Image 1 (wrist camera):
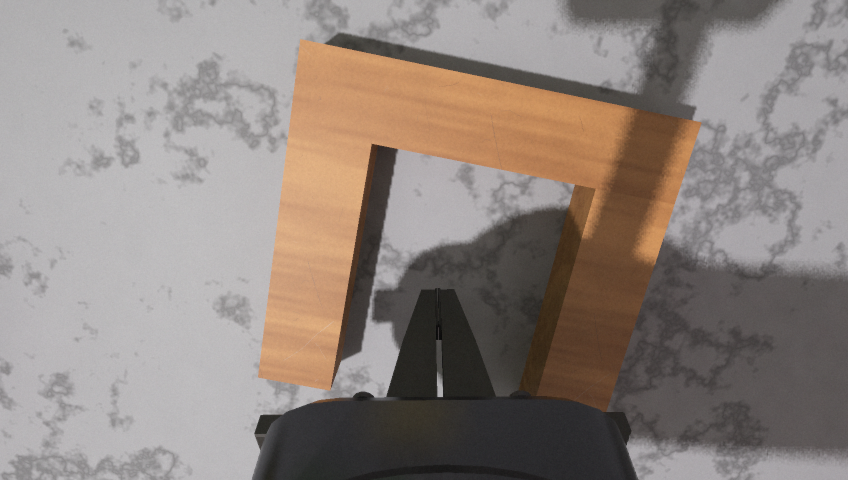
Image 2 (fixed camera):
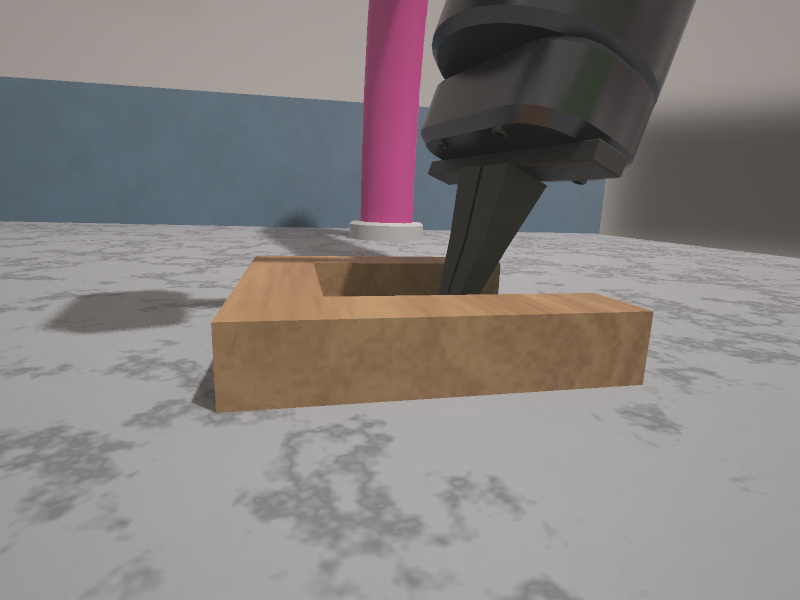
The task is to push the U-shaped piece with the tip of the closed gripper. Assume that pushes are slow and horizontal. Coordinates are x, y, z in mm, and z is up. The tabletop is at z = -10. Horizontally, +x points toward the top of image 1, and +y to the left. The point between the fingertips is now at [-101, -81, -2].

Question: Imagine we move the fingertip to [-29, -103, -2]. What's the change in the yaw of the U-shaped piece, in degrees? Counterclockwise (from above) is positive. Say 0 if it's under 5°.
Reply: 0

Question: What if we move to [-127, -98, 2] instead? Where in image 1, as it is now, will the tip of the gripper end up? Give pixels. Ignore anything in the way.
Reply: [489, 371]
